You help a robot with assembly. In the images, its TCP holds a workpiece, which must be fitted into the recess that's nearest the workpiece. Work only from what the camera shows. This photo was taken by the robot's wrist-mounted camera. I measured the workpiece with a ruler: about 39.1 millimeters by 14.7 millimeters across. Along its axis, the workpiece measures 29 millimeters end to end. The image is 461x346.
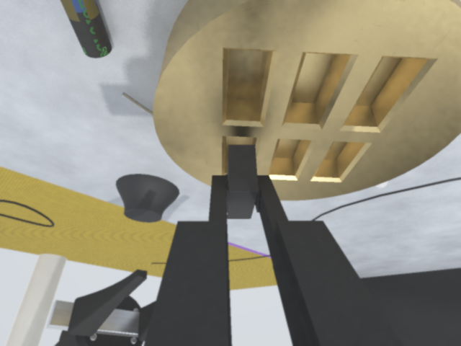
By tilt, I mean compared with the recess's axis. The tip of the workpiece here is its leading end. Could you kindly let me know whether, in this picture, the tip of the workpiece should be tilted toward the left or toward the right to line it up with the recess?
The tip should be tilted toward the right.

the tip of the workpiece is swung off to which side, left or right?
left

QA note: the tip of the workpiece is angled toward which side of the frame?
Left

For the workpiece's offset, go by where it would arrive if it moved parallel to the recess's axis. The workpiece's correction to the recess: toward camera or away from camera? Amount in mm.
Away from camera, 6.6 mm.

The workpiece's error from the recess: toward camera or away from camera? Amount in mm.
Toward camera, 6.6 mm.

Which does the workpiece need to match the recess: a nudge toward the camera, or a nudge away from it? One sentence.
It needs a nudge away from the camera.
